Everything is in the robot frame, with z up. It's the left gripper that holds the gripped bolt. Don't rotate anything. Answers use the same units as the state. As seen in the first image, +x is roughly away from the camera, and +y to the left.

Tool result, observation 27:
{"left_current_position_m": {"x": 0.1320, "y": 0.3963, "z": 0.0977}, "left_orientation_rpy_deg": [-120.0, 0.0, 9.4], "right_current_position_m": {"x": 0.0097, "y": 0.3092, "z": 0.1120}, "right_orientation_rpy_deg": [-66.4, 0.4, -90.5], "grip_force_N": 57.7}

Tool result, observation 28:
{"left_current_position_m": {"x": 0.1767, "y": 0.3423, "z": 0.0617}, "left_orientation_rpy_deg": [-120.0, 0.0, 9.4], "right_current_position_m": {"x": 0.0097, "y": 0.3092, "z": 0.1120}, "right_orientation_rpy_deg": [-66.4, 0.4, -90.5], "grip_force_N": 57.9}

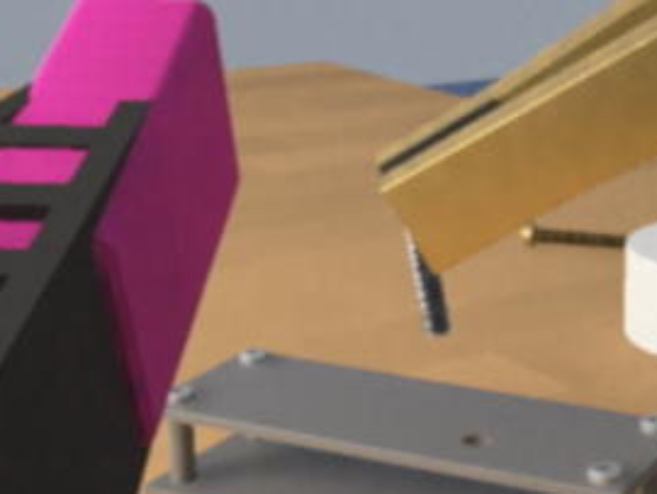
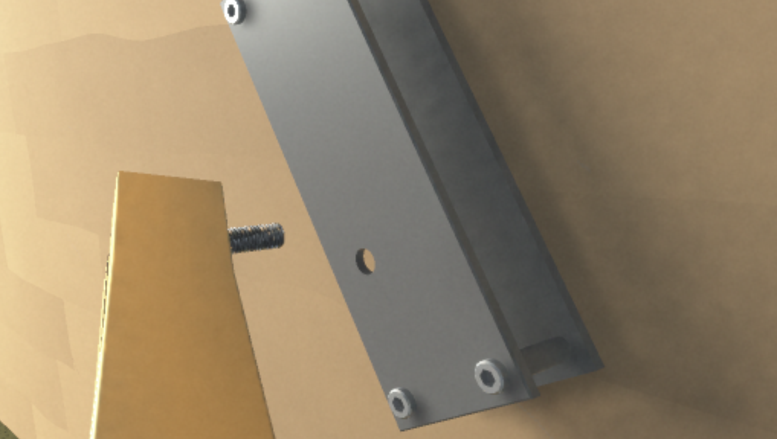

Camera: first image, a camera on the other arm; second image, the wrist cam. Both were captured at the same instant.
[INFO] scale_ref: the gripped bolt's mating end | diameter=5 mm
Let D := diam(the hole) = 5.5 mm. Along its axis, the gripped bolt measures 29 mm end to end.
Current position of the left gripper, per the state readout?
{"x": 0.1767, "y": 0.3423, "z": 0.0617}

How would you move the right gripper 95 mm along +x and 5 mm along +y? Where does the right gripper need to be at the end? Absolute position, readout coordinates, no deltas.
{"x": 0.1047, "y": 0.3142, "z": 0.1120}
